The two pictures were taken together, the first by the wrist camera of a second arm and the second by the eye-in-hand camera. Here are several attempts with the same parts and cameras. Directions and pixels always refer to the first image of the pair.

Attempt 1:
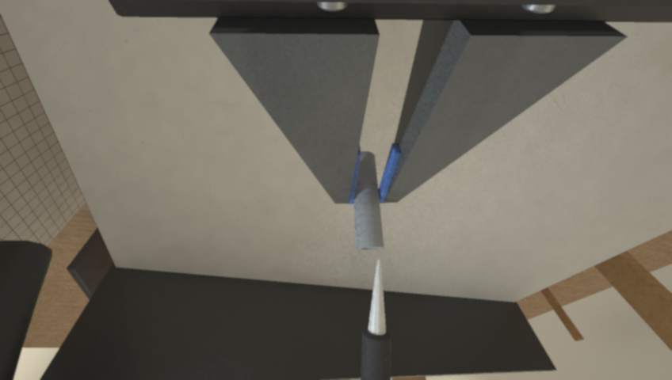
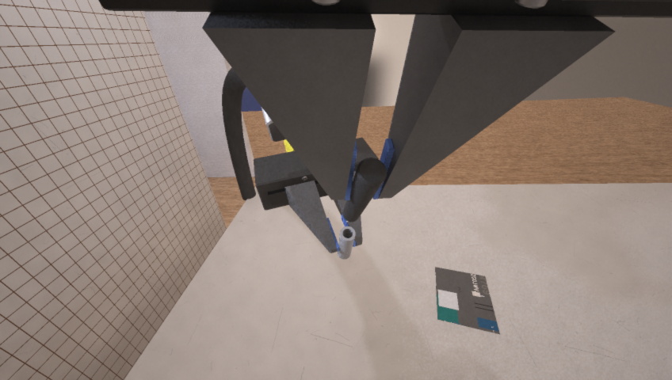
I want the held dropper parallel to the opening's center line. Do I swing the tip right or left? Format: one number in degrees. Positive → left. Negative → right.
6.7
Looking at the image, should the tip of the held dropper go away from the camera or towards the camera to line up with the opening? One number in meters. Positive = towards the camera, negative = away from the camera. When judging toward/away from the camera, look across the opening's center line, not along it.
-0.0069
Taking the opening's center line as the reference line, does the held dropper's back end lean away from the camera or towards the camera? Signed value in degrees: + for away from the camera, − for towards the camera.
14.4
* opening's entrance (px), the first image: (370,248)
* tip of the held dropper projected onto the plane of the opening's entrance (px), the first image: (377,246)
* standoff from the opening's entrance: 0.0052 m

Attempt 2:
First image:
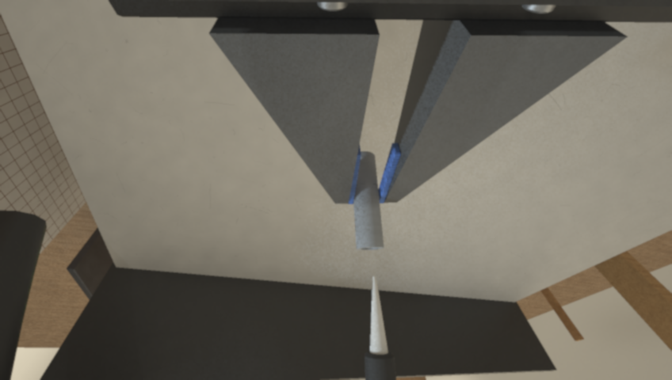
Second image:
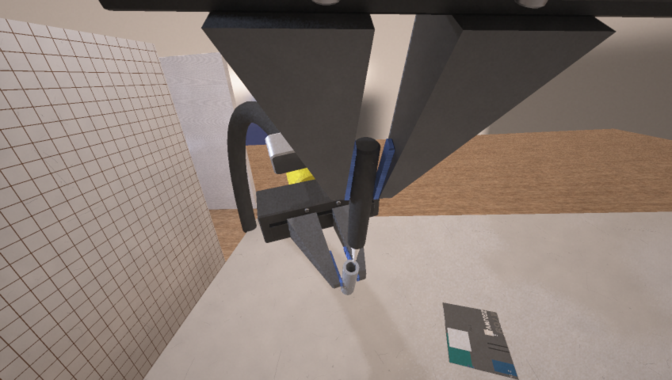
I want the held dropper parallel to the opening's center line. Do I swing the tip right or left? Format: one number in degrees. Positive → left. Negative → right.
1.2
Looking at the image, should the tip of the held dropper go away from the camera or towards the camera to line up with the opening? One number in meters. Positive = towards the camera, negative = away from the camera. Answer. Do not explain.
0.0014
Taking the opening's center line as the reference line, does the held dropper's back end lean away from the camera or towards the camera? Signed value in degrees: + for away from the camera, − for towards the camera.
-1.9
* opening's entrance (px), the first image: (370,248)
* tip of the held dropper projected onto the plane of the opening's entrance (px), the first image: (372,248)
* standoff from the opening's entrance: 0.0115 m

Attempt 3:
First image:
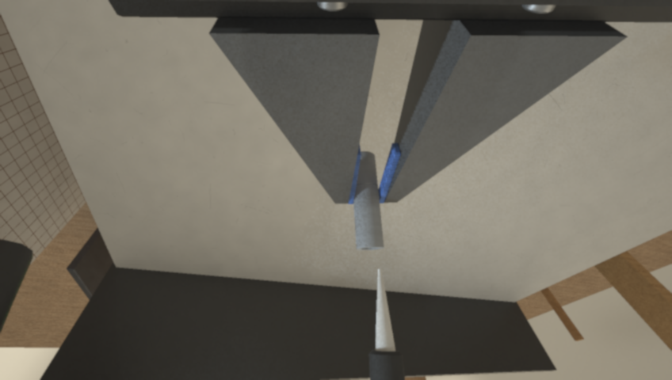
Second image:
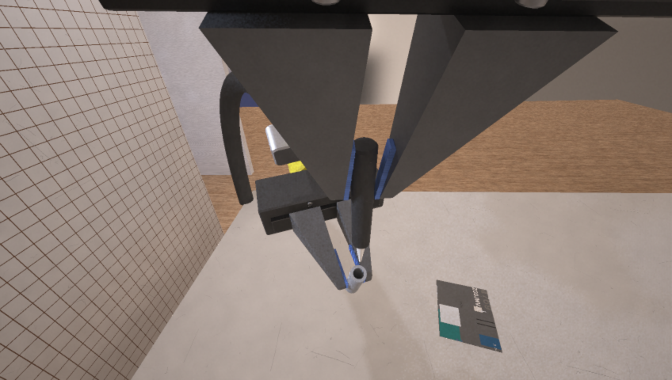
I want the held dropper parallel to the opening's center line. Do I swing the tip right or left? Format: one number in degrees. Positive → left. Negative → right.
1.4
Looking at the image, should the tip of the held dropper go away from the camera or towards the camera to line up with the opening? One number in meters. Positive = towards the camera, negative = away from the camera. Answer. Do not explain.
-0.0054
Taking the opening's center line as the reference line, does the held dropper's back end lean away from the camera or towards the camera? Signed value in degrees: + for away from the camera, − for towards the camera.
-11.2
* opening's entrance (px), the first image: (370,248)
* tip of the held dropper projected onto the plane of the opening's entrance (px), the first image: (377,246)
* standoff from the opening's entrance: 0.0089 m

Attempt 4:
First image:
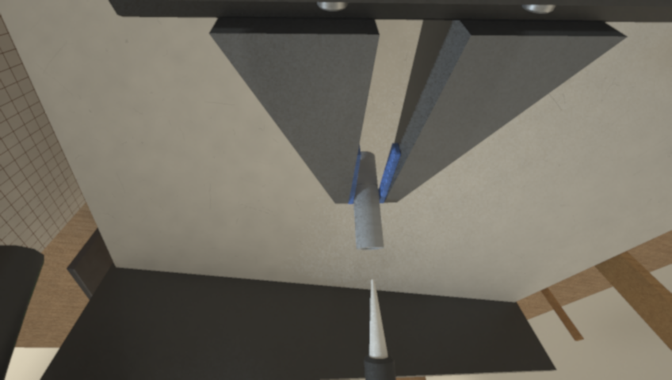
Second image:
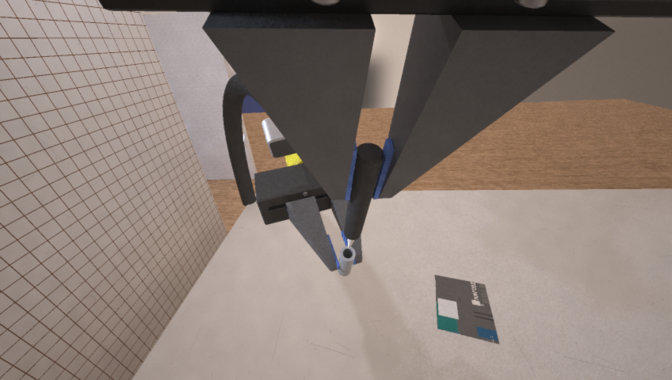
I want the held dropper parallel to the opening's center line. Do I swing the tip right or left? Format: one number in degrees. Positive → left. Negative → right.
0.0
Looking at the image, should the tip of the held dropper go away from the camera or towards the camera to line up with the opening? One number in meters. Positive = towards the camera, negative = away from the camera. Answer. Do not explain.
0.0000
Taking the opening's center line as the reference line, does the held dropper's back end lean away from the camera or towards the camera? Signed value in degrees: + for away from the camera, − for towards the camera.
0.0
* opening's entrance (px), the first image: (370,248)
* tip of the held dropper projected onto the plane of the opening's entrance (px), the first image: (370,248)
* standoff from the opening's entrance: 0.0126 m
